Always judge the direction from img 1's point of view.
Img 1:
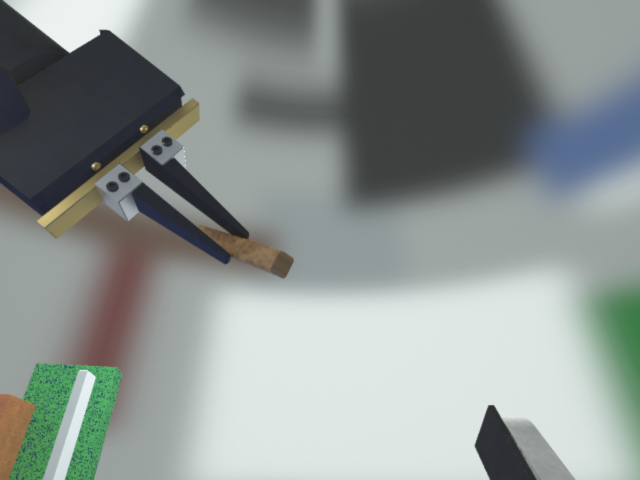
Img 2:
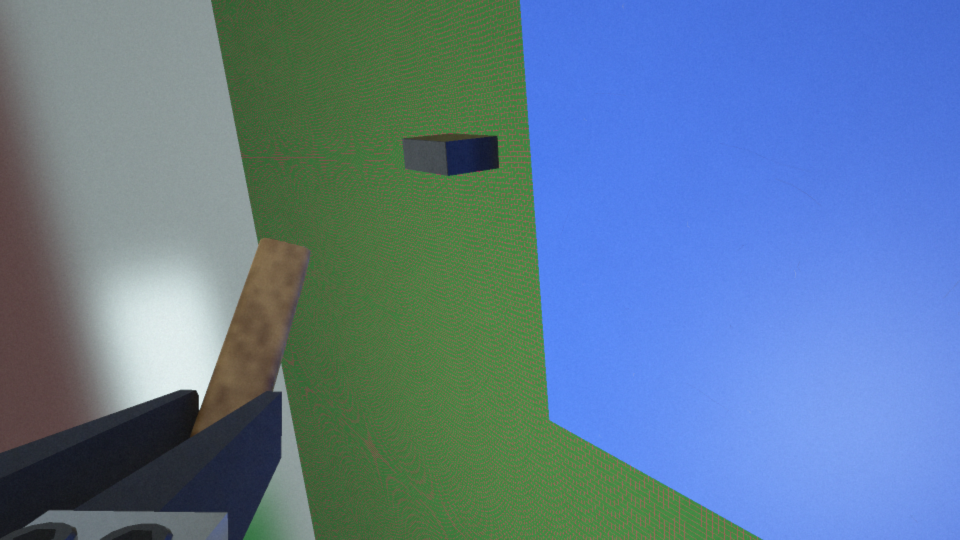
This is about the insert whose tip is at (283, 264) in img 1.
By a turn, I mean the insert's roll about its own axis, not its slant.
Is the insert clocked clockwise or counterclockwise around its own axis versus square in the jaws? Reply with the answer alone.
counterclockwise
